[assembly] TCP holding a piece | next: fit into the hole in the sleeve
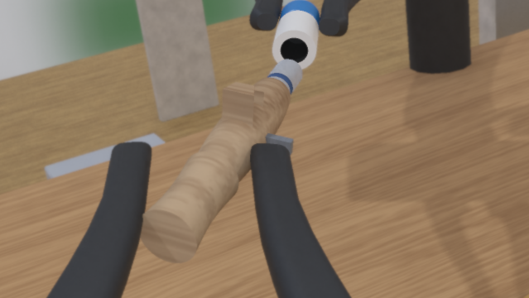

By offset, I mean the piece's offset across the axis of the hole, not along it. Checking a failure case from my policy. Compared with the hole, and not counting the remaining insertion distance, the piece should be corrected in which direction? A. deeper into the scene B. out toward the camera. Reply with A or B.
A

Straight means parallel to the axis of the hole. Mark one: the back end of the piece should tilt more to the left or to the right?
right

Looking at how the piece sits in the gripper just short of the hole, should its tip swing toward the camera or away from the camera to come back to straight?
Its tip should swing 2.7° away from the camera.
